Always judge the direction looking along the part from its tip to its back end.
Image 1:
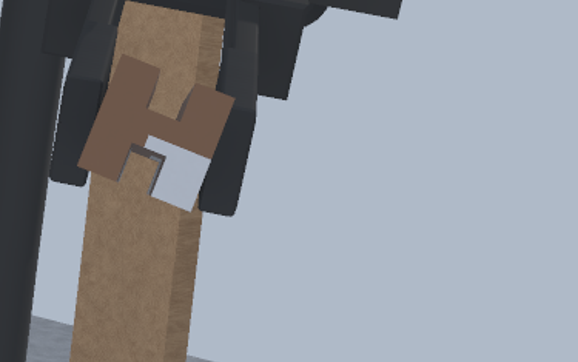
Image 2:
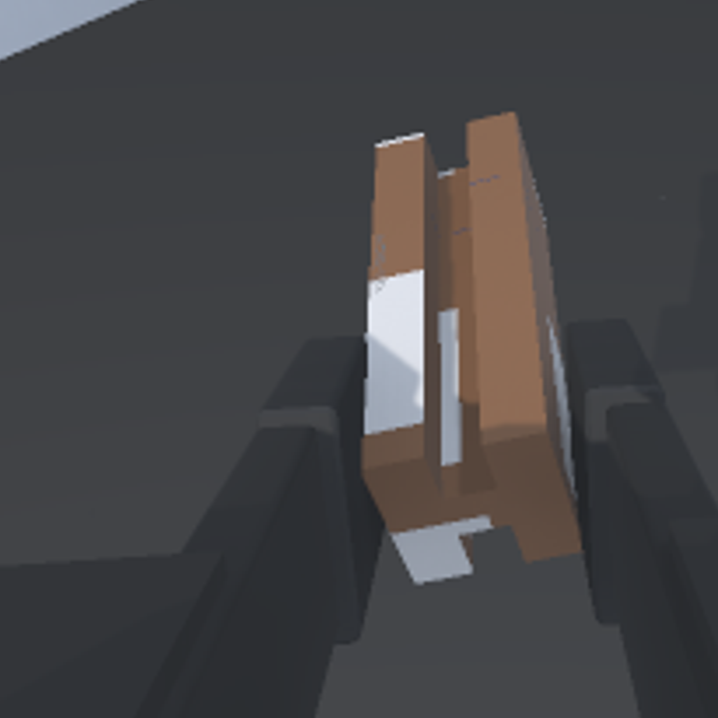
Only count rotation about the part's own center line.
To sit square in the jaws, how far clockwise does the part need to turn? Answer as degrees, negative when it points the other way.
-11
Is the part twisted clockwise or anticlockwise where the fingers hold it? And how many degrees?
Clockwise, 11°
